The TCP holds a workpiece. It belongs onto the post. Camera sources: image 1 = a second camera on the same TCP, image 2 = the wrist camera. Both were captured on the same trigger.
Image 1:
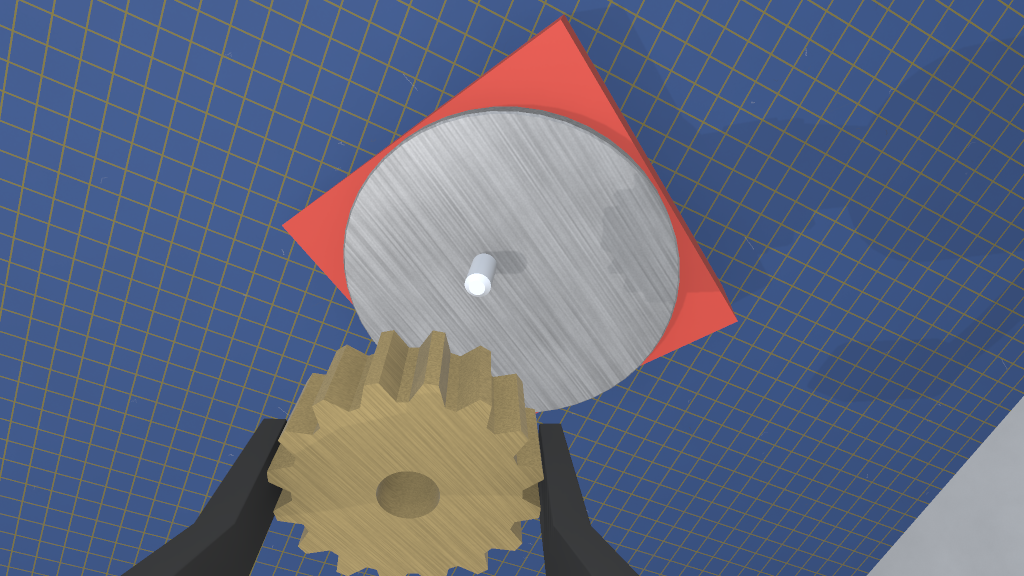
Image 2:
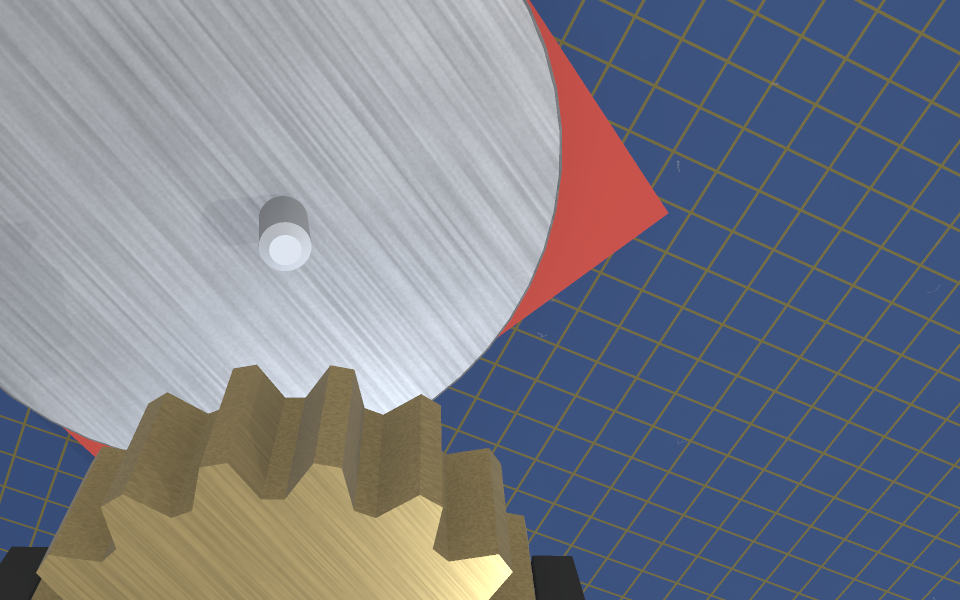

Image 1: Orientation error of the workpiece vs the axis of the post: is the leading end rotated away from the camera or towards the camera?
away

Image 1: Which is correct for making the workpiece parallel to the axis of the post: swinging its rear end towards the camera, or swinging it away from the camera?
away

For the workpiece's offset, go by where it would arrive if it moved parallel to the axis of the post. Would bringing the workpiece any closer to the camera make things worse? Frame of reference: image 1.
Yes

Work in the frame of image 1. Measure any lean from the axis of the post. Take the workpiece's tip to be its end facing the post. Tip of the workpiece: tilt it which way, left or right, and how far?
7° to the right
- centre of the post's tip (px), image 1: (477, 287)
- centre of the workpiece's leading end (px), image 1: (418, 432)
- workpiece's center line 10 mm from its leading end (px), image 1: (413, 462)
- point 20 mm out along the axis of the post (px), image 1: (468, 314)
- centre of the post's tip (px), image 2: (285, 250)
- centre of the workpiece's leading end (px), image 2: (303, 560)
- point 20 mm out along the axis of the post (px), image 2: (287, 287)
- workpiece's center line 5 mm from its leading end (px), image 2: (298, 587)
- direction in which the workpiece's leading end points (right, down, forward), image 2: [-0.04, -0.43, 0.90]
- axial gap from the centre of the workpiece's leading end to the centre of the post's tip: 89.0 mm
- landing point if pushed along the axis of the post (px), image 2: (286, 294)
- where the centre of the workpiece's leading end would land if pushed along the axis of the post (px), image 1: (477, 265)
